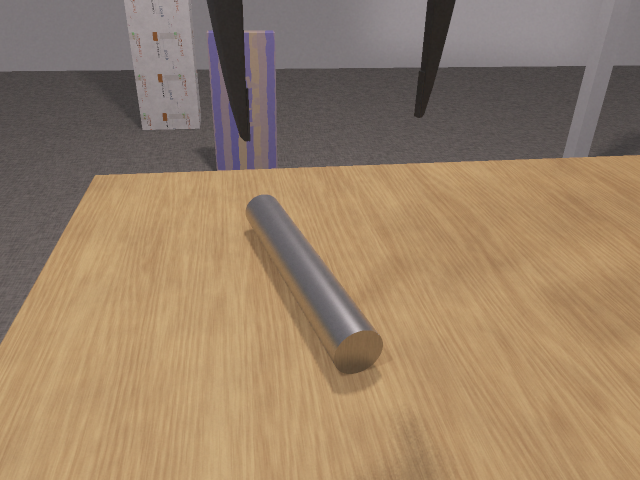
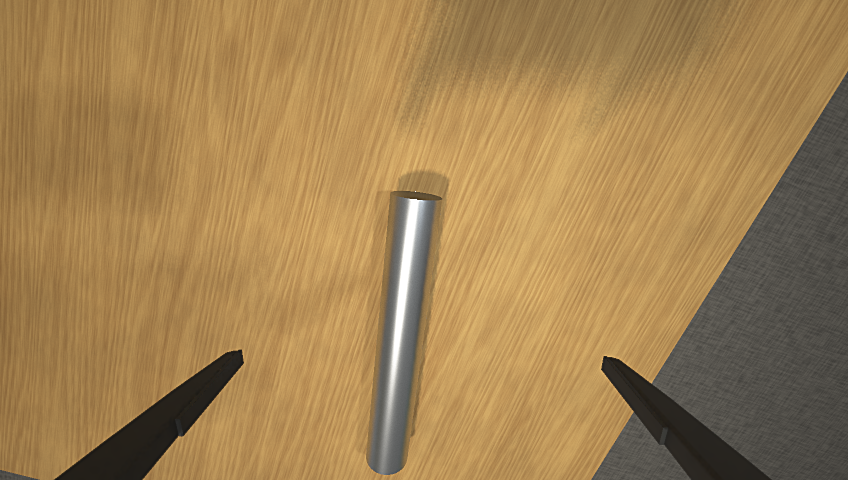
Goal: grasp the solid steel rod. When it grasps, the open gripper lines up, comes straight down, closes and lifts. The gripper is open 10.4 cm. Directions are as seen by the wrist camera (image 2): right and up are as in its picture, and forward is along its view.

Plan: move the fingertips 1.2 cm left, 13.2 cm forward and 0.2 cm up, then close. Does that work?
No.

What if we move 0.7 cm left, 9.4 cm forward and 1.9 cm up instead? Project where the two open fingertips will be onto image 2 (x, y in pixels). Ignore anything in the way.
(319, 266) and (503, 269)

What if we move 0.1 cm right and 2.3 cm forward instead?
(280, 334) and (570, 339)
